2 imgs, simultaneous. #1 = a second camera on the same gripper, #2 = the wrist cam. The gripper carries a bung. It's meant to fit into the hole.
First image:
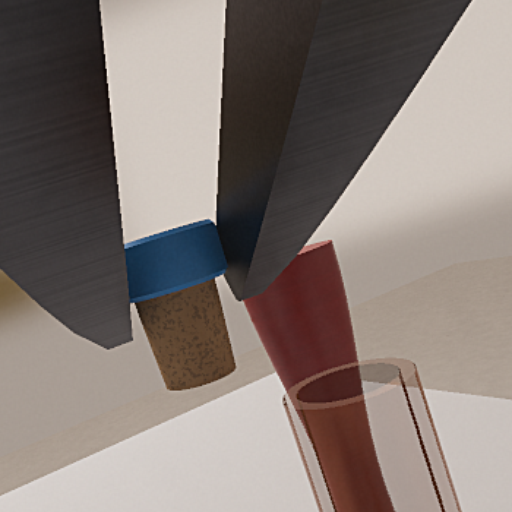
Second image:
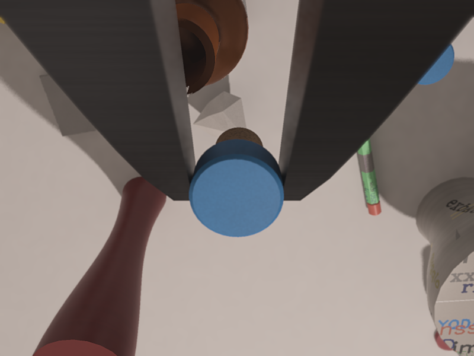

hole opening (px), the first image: [346, 382]
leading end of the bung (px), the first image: [201, 377]
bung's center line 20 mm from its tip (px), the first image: [174, 289]
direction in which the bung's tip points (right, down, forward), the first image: [0.30, 0.95, 0.07]
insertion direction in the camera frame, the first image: [0.32, 0.94, 0.06]
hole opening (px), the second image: [175, 58]
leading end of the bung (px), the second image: [239, 150]
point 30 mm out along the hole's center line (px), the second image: [161, 86]
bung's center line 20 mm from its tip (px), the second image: [237, 178]
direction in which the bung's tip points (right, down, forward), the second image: [0.03, -0.45, 0.89]
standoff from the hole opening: 4.2 mm
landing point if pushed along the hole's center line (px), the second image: [238, 145]
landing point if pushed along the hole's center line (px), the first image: [207, 395]
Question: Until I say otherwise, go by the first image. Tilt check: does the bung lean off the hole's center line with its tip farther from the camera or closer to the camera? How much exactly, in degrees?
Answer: 0 degrees
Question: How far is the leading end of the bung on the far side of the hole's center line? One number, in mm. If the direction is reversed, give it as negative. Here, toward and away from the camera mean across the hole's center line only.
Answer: 21.9
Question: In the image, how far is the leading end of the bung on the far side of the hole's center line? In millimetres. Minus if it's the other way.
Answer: 21.9
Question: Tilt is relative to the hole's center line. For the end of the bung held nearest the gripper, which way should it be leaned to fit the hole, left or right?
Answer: left
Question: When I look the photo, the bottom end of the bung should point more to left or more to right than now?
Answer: right
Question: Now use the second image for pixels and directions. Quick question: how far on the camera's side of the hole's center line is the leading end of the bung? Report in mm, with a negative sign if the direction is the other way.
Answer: -24.4
